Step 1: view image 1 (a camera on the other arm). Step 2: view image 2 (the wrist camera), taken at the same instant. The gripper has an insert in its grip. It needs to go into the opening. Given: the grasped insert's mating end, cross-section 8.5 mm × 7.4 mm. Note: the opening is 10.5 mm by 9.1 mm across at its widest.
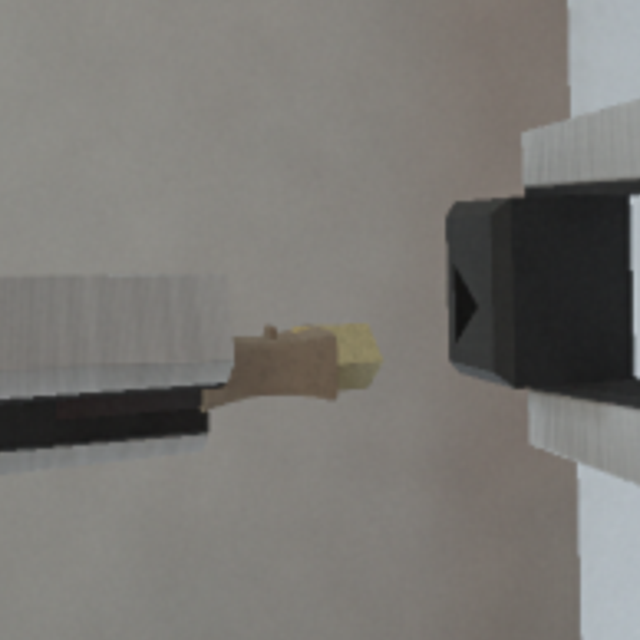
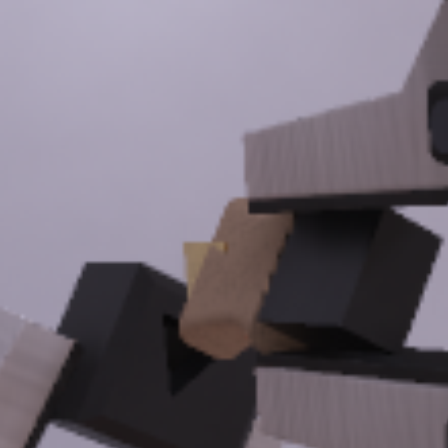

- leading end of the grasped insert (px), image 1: [373, 357]
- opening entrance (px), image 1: [462, 304]
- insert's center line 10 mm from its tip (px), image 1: [294, 362]
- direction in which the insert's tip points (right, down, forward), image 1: [0.90, -0.02, 0.44]
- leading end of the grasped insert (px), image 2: [204, 277]
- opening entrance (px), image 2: [189, 352]
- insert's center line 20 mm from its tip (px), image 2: [296, 279]
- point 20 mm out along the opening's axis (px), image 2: [274, 360]
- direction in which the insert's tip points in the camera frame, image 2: [-0.57, 0.04, 0.82]
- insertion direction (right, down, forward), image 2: [-0.57, 0.04, 0.82]
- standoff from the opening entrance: 10 mm
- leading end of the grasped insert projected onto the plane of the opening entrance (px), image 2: [165, 276]
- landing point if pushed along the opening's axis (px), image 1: [446, 352]

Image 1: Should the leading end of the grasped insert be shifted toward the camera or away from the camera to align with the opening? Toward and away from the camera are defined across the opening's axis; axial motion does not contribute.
toward

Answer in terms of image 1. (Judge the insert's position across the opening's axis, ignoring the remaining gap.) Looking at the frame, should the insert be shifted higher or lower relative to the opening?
Higher

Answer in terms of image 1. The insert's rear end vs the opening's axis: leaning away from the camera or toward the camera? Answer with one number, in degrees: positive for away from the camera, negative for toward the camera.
0.0

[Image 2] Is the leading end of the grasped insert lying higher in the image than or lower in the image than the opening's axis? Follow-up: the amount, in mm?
higher, 9 mm

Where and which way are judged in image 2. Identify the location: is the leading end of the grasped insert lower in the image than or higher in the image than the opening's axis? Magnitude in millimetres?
higher, 9 mm
